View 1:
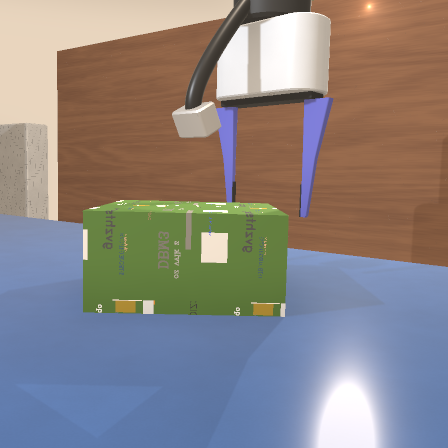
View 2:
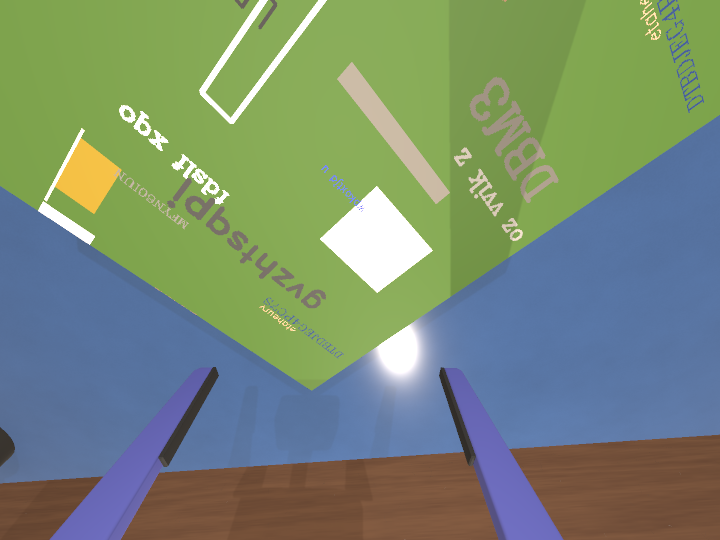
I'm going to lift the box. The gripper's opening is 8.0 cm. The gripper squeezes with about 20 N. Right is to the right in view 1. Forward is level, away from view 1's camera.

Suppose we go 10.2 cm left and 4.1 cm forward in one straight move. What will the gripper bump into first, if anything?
The box
